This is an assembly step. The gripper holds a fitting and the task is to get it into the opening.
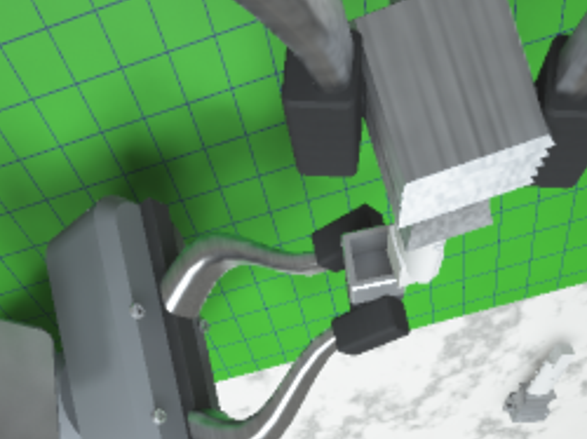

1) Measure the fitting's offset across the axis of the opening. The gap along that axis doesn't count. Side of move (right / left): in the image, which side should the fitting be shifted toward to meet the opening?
Left
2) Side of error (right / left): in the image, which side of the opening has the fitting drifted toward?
Right
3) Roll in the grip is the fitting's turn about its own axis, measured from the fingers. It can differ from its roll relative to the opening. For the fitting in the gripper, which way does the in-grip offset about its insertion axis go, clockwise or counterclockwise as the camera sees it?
counterclockwise
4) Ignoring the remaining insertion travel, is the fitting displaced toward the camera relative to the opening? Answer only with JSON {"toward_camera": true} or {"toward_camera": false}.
{"toward_camera": true}
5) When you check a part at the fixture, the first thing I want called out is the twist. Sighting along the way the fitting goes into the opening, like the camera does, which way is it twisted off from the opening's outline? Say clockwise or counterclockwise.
counterclockwise
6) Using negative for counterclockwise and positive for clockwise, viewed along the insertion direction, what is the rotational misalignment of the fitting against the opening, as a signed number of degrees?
-7°
